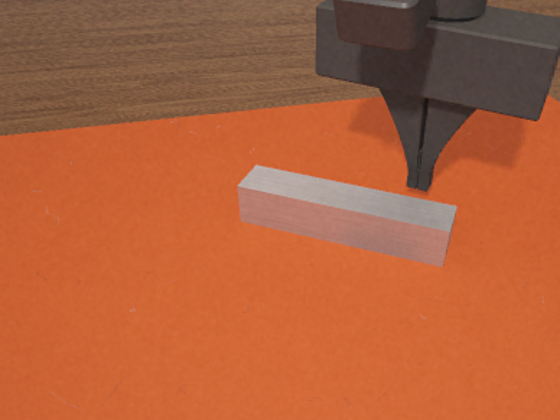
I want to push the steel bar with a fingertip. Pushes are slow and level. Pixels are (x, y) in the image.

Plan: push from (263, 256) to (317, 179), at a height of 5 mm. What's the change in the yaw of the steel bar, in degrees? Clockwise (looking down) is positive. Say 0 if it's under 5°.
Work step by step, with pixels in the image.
In the image, it goes mostly up.
The center of mass is at (345, 214). Projected to the push's height, it's at (345, 225).
The push's line passes left of the center of mass.
Pushing up, left of the center of mass, turns it clockwise.
Answer: 50
